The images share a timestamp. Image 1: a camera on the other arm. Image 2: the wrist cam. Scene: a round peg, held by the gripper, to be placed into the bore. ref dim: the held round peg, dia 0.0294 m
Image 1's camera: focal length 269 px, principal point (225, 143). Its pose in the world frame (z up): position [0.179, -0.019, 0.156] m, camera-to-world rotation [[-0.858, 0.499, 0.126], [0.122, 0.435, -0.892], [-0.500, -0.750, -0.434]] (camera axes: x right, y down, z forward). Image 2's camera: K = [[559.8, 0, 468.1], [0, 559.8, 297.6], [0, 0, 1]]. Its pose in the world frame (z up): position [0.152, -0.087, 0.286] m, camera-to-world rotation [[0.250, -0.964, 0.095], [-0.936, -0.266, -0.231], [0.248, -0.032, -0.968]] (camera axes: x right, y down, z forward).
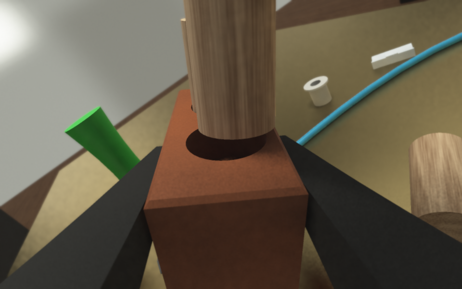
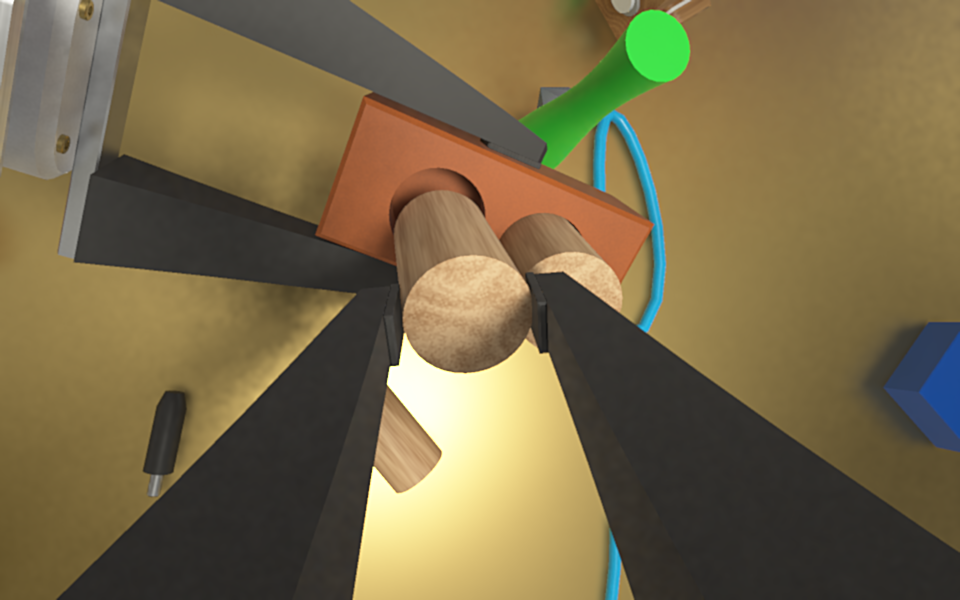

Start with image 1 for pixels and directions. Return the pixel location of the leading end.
(236, 124)

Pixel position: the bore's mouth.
(226, 138)

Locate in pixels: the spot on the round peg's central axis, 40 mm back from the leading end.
(229, 8)

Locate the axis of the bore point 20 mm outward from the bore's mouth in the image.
(222, 87)

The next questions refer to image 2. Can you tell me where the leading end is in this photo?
(441, 236)

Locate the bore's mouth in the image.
(437, 216)

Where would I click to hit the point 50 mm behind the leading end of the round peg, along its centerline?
(464, 303)

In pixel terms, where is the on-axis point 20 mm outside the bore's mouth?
(438, 233)

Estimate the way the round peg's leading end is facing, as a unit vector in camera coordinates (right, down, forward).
[-0.15, -0.41, 0.90]

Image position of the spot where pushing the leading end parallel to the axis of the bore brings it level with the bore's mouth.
(440, 232)

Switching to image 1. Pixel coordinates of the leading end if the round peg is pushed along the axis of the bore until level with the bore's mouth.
(236, 134)

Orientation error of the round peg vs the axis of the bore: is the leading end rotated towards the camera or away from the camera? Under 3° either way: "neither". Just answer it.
Towards

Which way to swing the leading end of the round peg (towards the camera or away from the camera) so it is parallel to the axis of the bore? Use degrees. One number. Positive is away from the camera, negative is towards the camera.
6

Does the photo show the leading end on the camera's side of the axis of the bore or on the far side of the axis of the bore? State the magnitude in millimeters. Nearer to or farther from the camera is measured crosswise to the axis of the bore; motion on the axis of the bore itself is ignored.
Far side, 3 mm

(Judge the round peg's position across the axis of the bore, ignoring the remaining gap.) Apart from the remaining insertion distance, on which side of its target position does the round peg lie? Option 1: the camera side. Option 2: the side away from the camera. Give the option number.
2

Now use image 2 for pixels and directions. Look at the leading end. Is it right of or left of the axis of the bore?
Right
